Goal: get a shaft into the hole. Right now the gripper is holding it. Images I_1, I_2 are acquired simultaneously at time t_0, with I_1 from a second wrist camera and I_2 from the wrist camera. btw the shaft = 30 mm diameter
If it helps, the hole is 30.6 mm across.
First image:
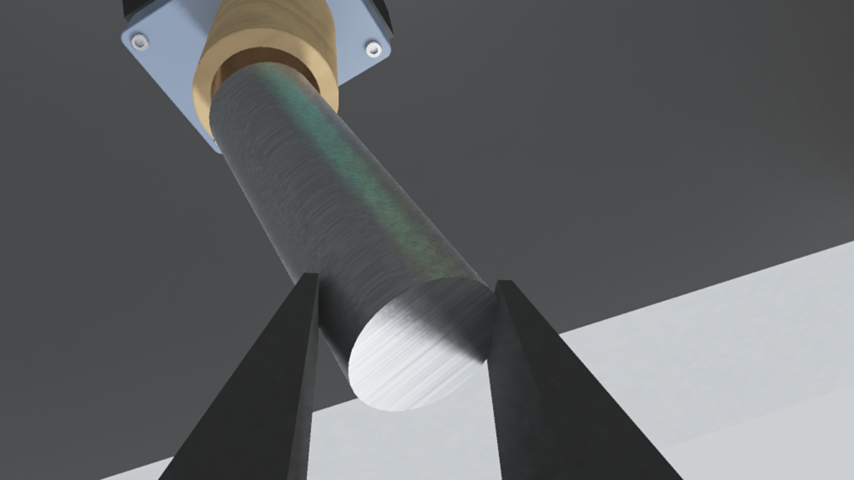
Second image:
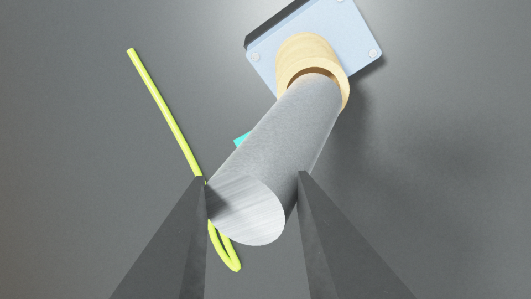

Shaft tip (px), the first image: [265, 115]
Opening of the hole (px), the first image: [266, 99]
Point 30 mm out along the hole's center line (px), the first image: [259, 148]
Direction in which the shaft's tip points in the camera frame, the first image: [-0.44, -0.53, 0.72]
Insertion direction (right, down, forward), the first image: [-0.12, -0.56, 0.82]
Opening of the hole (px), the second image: [313, 93]
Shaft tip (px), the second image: [314, 100]
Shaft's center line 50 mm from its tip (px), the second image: [286, 142]
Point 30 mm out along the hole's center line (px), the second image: [319, 116]
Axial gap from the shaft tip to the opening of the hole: 10.0 mm
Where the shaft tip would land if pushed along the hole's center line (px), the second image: [312, 93]
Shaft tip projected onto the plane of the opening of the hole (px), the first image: [267, 100]
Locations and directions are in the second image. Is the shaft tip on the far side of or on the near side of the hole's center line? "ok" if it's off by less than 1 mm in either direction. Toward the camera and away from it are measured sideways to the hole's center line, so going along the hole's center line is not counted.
ok
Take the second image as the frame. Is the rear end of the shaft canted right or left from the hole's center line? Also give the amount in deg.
Left, 19°
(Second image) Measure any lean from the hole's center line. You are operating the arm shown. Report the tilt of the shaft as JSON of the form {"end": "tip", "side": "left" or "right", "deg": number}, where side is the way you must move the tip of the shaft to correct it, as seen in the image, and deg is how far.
{"end": "tip", "side": "left", "deg": 19}
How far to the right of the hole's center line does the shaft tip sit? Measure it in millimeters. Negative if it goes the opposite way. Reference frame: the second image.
-0.1
